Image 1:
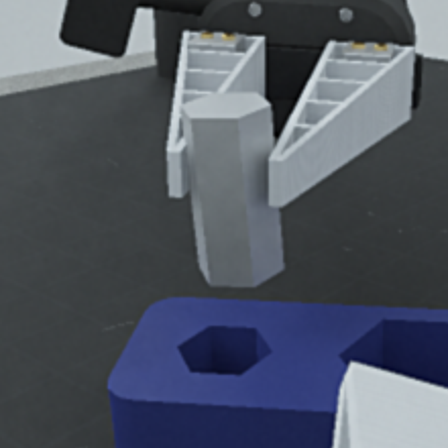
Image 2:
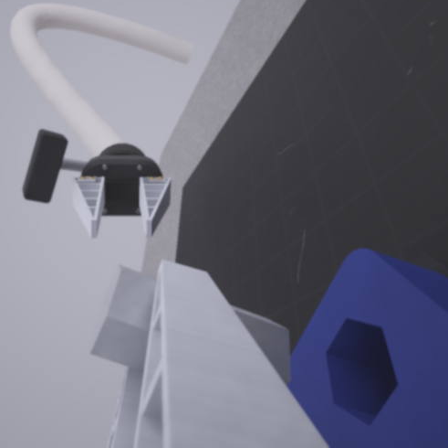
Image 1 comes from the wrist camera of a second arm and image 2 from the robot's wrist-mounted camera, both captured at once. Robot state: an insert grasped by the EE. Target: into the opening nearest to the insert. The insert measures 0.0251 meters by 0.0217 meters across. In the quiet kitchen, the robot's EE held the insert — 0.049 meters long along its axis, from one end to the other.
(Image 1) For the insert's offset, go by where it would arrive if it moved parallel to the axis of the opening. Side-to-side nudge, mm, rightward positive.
-6.2 mm
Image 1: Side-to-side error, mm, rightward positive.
6.2 mm
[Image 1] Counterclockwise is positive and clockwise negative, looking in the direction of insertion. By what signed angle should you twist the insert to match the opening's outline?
+3°
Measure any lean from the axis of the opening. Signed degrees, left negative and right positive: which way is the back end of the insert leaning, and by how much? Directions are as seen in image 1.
-3°
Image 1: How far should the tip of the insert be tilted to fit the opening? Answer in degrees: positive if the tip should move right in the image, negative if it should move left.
-3°
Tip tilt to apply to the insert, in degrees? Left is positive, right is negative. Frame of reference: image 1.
+3°
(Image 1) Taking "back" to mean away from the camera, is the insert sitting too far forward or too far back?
too far back
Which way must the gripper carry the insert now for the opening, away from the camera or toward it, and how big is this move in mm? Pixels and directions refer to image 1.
Toward the camera, 0.7 mm.
